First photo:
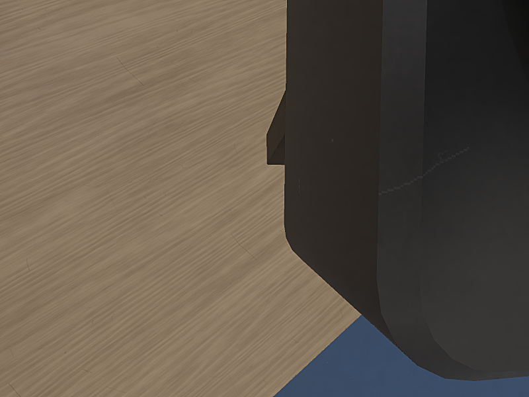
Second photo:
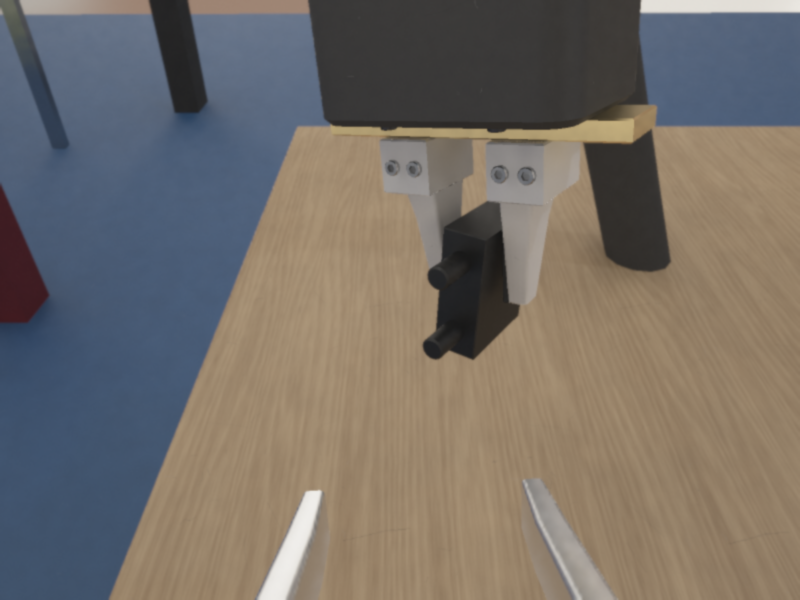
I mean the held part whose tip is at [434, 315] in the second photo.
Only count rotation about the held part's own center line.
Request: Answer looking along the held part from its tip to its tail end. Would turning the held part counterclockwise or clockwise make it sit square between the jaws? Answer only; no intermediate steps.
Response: counterclockwise
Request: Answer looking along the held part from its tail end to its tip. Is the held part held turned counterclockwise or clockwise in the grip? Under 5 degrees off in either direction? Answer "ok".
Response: counterclockwise
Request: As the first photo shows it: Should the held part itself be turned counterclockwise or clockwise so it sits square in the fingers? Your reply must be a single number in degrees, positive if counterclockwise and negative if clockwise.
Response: -9
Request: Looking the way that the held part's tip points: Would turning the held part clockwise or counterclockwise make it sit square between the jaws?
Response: clockwise
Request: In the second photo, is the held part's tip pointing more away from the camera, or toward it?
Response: toward
